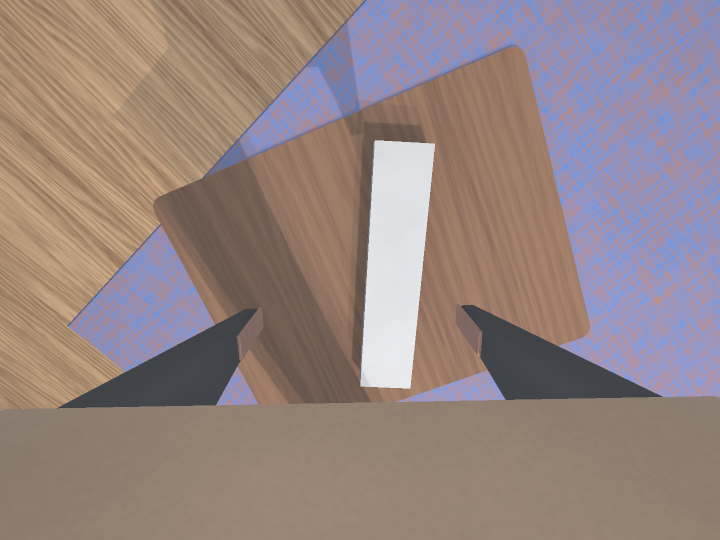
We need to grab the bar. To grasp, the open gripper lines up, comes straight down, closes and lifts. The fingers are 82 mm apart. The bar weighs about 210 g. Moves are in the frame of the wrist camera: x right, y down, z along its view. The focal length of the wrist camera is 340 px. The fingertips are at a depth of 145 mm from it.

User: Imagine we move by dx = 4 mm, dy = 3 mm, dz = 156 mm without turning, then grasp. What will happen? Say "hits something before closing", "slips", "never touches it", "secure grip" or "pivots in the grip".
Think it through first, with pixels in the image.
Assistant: Open fingertips: (318, 296) and (410, 295)
Their height above the table: 2 mm
Way in: a finger hits the bar at (415, 299).
Answer: hits something before closing

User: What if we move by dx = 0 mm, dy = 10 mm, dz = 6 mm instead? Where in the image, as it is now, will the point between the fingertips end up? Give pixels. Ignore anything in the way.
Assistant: (359, 337)

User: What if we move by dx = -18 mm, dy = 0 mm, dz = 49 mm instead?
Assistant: (327, 303)

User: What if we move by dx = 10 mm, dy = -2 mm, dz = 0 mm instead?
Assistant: (382, 310)
